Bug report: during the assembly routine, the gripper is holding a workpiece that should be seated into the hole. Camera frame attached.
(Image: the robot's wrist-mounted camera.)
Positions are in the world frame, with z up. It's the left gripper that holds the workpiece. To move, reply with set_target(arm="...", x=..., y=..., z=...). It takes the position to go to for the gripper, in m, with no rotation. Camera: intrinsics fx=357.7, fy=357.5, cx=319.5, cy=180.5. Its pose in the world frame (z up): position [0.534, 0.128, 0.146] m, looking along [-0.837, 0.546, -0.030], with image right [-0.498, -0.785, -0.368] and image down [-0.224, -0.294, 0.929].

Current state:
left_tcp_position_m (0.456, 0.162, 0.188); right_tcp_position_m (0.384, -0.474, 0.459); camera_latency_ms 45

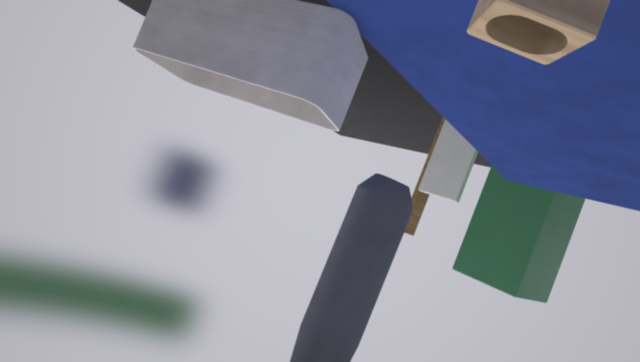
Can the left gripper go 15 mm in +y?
set_target(arm="left", x=0.456, y=0.177, z=0.188)
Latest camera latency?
45 ms
